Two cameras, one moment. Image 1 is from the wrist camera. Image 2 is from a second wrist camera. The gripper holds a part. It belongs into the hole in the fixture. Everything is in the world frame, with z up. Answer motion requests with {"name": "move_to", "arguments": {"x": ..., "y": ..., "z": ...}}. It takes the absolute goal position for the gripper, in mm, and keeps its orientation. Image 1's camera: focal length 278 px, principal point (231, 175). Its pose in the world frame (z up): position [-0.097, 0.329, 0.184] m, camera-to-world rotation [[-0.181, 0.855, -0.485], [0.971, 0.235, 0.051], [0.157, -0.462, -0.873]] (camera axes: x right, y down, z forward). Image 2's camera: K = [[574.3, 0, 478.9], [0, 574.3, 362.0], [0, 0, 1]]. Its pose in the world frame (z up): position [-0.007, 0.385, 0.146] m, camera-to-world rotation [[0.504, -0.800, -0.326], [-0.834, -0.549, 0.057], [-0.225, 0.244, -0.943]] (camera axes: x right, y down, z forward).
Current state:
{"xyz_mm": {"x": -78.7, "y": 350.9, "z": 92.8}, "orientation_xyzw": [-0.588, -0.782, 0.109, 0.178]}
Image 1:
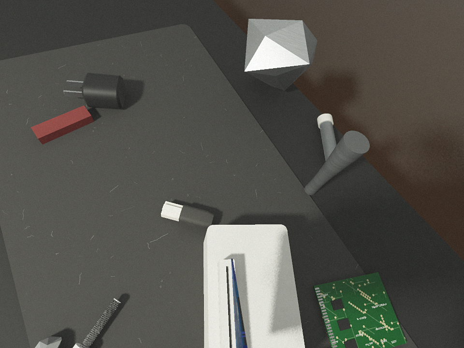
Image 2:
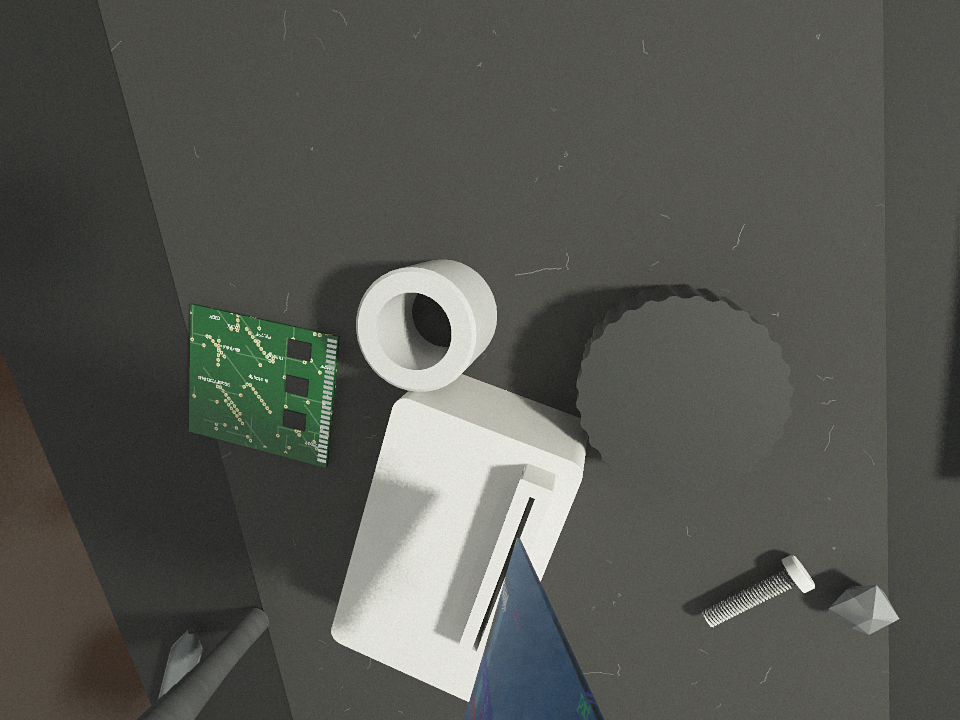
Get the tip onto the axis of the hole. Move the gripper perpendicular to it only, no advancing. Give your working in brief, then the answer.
Now at {"x": -78.7, "y": 350.9, "z": 92.8}
Move by {"x": -0.6, "y": 1.4, "z": 0.0}
x: -78.7 - 0.6 = -79.3
y: 350.9 + 1.4 = 352.3
z: 92.8 + 0.0 = 92.8
Answer: {"name": "move_to", "arguments": {"x": -79.3, "y": 352.3, "z": 92.8}}
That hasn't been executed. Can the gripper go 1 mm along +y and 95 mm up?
{"name": "move_to", "arguments": {"x": -78.7, "y": 351.9, "z": 187.8}}
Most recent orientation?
[-0.588, -0.782, 0.109, 0.178]
